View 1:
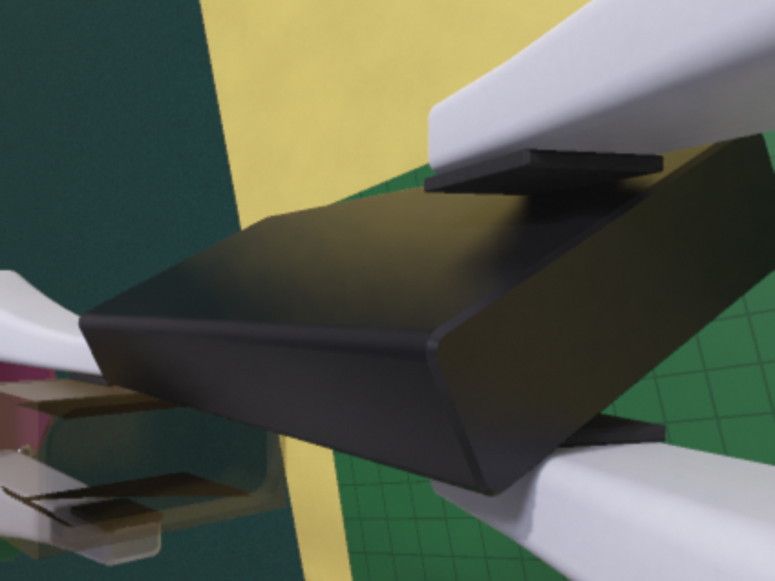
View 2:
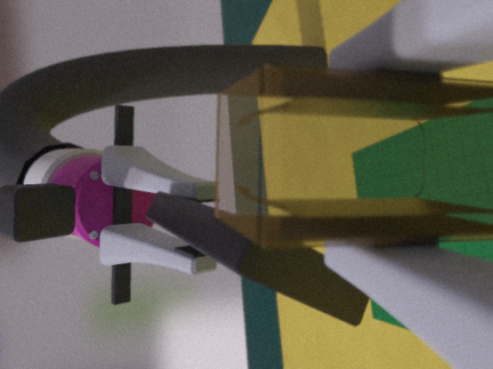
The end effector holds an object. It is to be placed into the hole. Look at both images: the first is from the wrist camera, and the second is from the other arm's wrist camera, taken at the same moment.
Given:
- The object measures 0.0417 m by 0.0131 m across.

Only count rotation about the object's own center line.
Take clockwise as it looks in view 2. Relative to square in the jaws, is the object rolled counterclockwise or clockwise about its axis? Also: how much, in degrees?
26 degrees clockwise

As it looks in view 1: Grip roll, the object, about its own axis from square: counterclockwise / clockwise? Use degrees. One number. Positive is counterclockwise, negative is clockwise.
26

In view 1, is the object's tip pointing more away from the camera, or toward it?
Away

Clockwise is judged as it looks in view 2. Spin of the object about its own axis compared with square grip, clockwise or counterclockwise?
Clockwise

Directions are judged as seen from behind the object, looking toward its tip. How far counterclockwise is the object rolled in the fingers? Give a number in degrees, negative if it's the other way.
26
